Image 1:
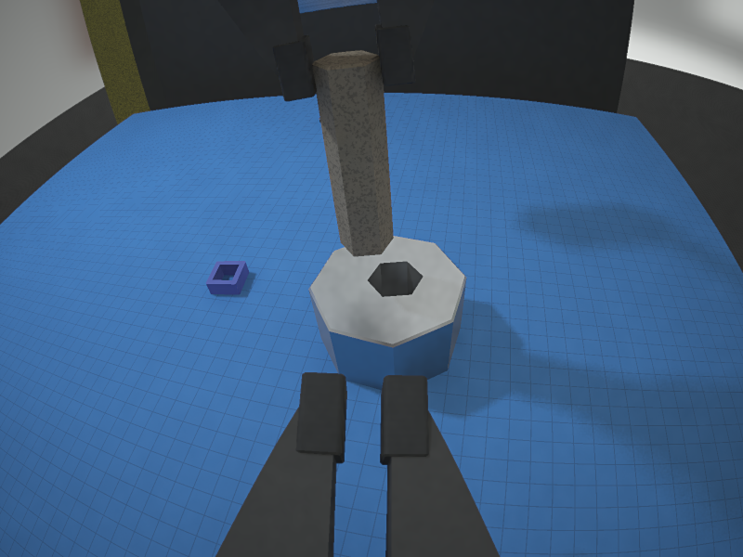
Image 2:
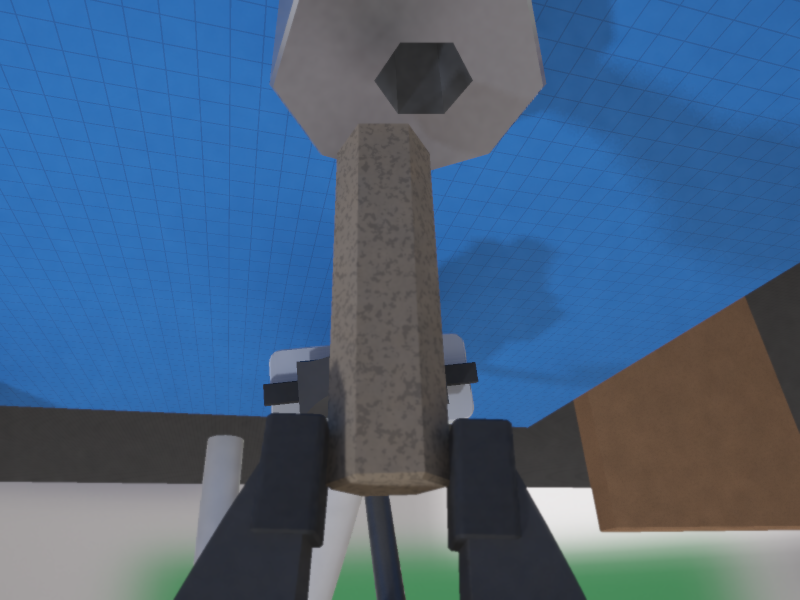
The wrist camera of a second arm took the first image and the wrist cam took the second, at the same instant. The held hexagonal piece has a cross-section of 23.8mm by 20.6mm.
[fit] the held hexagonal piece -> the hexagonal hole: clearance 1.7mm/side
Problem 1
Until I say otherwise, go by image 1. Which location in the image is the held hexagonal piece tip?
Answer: (367, 241)
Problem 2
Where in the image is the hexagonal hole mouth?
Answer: (395, 278)
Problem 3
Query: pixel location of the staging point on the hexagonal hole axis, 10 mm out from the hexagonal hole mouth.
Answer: (394, 263)
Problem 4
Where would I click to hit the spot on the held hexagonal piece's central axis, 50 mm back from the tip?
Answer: (355, 141)
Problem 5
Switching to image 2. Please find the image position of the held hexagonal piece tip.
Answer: (383, 150)
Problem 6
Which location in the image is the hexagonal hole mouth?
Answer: (423, 80)
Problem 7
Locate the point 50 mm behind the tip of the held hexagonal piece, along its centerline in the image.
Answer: (386, 327)
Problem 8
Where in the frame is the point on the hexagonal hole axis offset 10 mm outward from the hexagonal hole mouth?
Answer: (425, 105)
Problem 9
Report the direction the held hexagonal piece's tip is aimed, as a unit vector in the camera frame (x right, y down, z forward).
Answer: [-0.03, -0.88, 0.47]
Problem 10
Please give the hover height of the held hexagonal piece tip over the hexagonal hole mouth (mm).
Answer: 25.0 mm
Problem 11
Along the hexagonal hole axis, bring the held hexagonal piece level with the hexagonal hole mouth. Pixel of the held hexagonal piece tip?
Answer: (381, 84)
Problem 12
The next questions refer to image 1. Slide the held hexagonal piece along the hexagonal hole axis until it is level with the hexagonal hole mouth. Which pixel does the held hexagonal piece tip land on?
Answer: (371, 281)
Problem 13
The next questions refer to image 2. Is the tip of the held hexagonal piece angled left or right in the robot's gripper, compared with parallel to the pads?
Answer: left
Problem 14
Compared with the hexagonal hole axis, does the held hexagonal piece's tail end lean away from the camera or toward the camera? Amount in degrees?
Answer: away, 1°
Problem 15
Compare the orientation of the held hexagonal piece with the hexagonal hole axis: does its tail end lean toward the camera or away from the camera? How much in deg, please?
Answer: away, 1°
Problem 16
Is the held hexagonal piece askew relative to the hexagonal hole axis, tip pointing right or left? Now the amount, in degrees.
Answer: right, 1°
